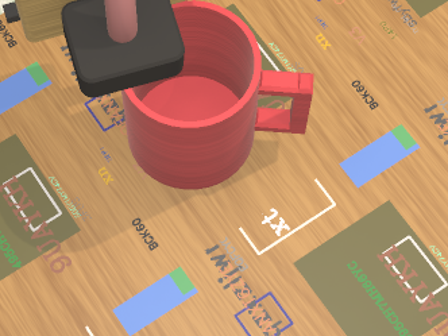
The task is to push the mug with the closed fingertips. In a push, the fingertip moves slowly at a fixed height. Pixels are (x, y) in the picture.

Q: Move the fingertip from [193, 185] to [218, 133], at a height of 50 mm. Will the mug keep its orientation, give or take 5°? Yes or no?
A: No
